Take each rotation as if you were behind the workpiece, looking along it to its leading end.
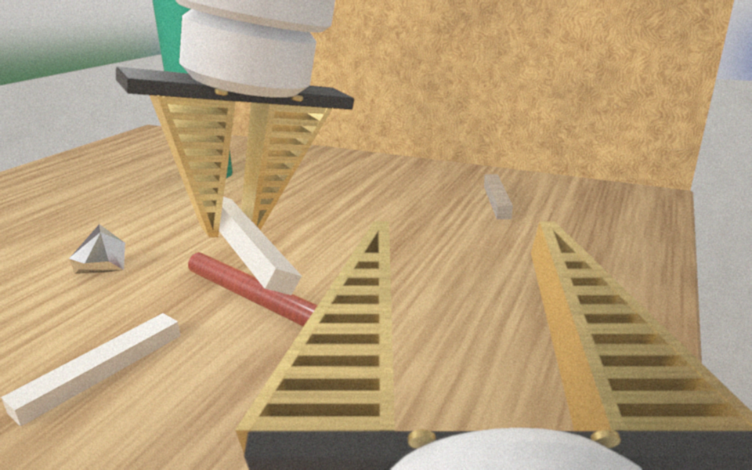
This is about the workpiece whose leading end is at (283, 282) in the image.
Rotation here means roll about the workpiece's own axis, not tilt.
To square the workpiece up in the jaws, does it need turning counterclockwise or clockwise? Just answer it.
clockwise
